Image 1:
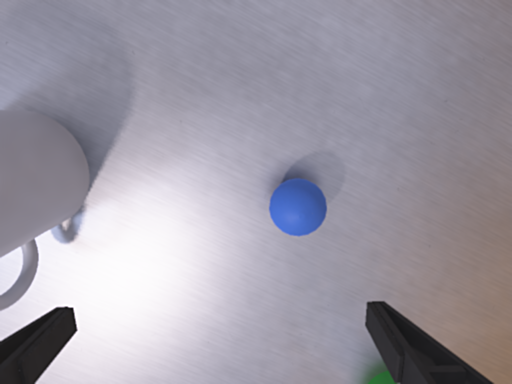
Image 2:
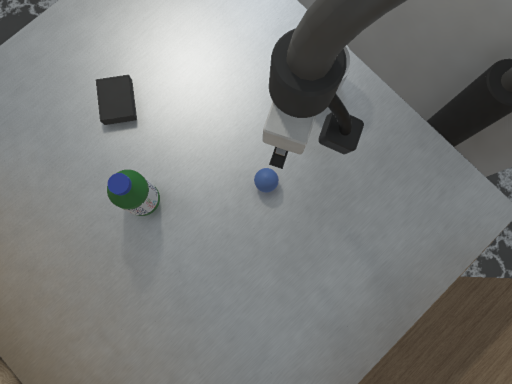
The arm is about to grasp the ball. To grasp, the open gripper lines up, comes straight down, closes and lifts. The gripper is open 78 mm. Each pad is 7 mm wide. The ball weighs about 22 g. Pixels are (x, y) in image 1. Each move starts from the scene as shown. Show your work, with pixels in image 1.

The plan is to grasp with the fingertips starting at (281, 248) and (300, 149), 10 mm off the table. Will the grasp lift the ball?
Way in: clear.
The fingers overlap it by 31 mm from their tips.
Width at the pads: 40 mm
Once gripped, the pads press on it head-on.
Weight: about 22 g
Center of mass: (297, 207), 4 mm horizontally from the middle of where it's gripped
The pads can hold that.
Answer: Yes.

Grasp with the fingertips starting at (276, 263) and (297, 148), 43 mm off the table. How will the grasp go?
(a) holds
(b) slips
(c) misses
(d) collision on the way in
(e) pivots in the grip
Way in: clear.
Between the pads: nothing. They close 4 mm short of it.
Answer: c
